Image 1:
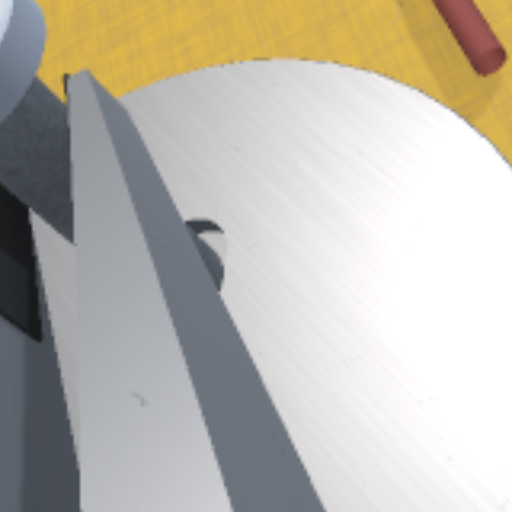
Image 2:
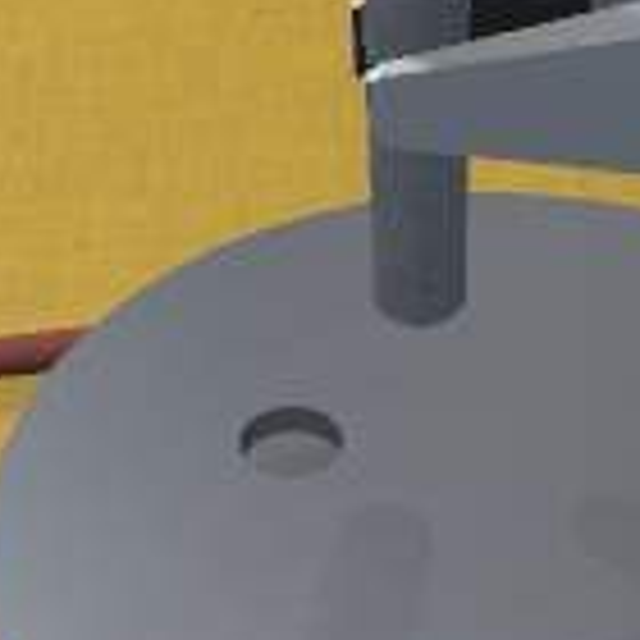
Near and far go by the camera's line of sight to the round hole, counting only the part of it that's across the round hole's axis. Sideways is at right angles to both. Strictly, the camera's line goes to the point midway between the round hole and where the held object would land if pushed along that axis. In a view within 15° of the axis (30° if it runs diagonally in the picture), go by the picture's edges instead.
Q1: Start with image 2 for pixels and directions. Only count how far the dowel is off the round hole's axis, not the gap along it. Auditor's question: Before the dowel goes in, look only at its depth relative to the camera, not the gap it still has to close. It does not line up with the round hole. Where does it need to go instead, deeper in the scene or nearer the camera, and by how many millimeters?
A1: Nearer the camera, 7 mm
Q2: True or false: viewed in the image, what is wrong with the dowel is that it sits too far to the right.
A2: True
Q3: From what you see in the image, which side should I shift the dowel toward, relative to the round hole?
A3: The left
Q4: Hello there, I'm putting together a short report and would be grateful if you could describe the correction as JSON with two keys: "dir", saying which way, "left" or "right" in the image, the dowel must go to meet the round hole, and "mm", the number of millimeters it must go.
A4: {"dir": "left", "mm": 16}
